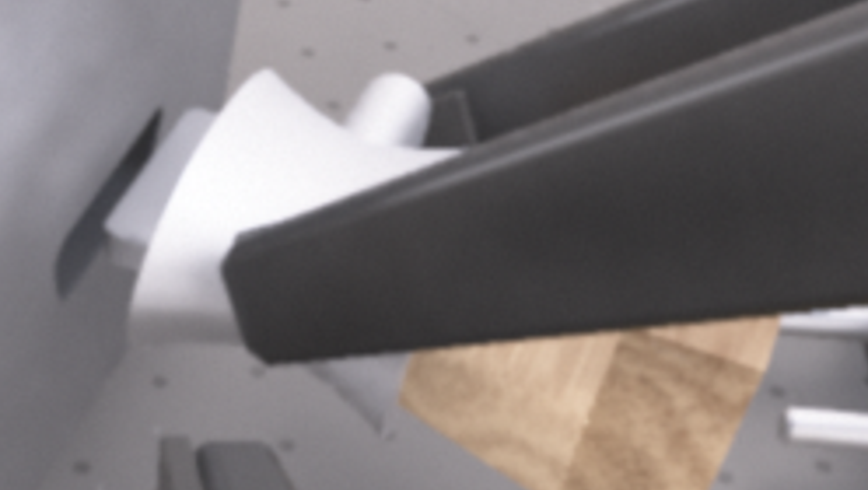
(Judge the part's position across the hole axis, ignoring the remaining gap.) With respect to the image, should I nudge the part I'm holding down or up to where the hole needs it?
down
